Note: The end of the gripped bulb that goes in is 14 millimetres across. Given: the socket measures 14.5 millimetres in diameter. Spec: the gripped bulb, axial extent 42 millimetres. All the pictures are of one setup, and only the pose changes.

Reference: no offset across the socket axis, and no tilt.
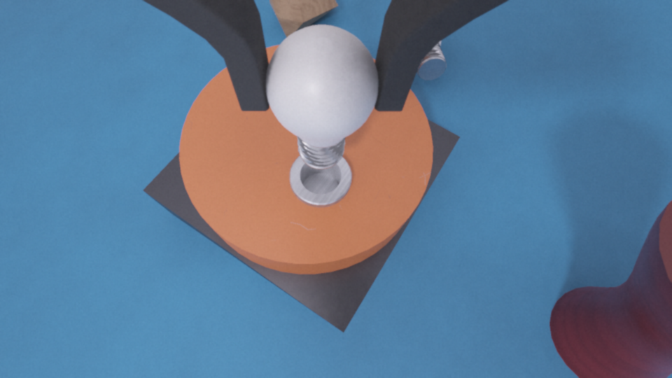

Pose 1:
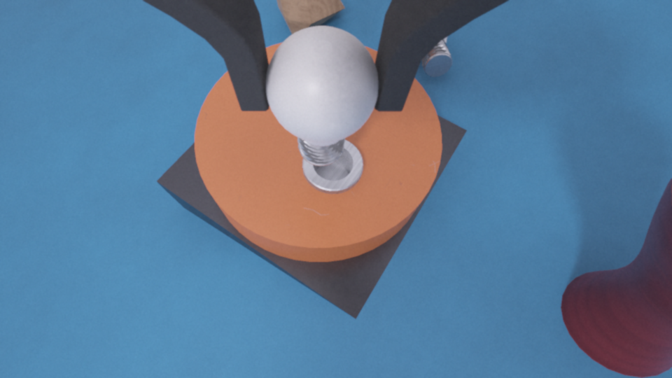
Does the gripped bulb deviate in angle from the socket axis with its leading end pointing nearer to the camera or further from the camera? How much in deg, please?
further, 5°

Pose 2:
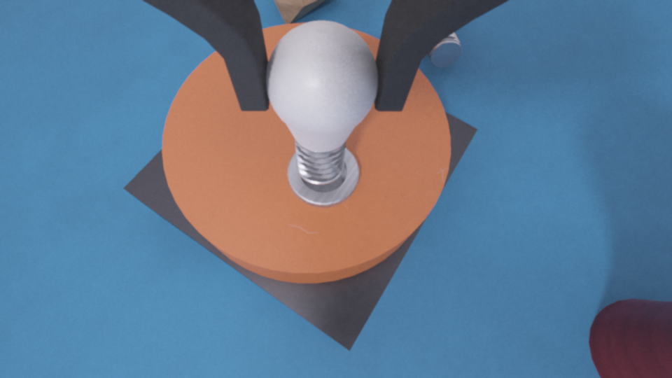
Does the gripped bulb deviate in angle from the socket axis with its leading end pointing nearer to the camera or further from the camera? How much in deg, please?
nearer, 15°
